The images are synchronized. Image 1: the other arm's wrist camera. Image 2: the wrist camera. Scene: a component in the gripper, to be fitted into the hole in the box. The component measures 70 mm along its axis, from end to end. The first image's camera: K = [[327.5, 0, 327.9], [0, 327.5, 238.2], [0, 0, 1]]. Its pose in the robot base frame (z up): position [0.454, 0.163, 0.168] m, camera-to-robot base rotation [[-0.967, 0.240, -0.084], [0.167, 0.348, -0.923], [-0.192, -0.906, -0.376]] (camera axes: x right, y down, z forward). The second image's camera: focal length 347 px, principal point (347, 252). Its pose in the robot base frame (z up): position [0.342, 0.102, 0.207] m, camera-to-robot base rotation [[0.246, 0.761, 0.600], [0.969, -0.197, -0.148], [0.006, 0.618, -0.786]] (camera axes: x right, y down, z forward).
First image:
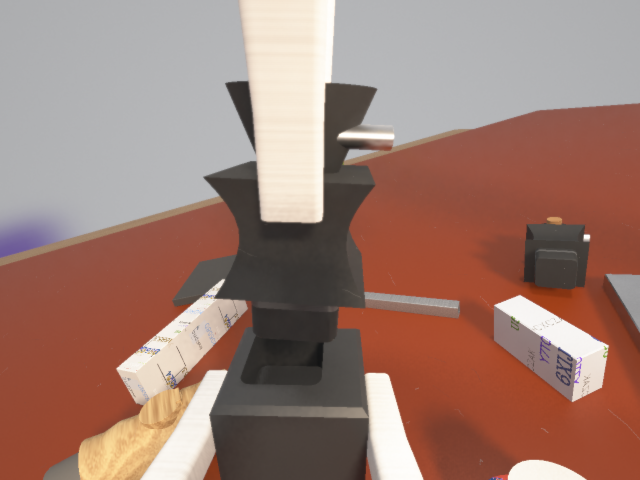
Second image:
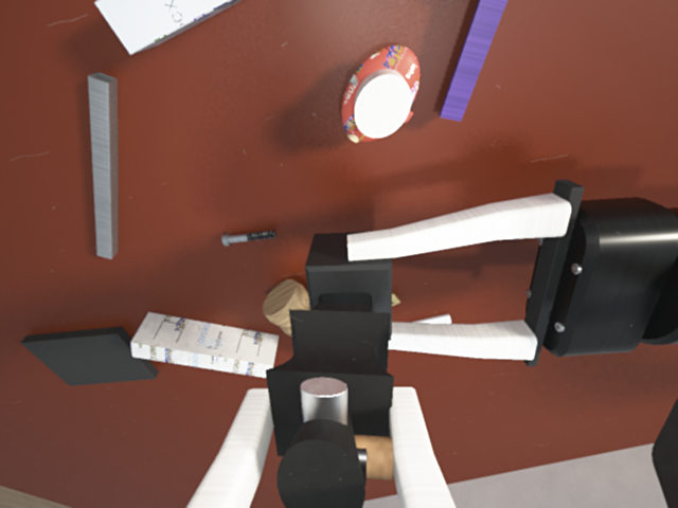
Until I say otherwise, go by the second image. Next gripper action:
Swing the component's tail end 3° right, pivoting on its tip. Twist it 2° counterclockwise, as seen from its tail end. Shift the component 0.8 mm right and 5.3 mm to the far side. Then push it straight in.
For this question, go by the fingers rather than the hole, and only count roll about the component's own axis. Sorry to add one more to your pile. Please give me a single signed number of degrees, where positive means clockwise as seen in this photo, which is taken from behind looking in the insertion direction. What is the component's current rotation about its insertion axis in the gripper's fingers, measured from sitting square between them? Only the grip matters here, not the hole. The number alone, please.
2
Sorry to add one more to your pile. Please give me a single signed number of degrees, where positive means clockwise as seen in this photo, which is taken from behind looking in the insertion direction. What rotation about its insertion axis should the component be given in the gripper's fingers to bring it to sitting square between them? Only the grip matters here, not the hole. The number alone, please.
-2
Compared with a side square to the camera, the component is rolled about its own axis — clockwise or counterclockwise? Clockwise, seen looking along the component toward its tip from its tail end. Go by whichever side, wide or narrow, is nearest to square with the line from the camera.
counterclockwise
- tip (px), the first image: (299, 317)
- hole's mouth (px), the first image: (285, 355)
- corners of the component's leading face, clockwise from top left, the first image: (271, 297), (337, 301), (334, 343), (252, 337)
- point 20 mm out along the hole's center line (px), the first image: (282, 306)
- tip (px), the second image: (343, 326)
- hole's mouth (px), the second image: (345, 314)
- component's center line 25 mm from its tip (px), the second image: (338, 367)
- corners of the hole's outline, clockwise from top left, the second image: (317, 293), (371, 292), (372, 334), (321, 335)
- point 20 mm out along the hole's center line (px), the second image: (344, 342)
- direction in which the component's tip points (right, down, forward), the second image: [0.08, -0.43, 0.90]
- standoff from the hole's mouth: 15.7 mm
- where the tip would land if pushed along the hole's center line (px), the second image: (344, 306)
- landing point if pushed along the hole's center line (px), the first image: (301, 355)
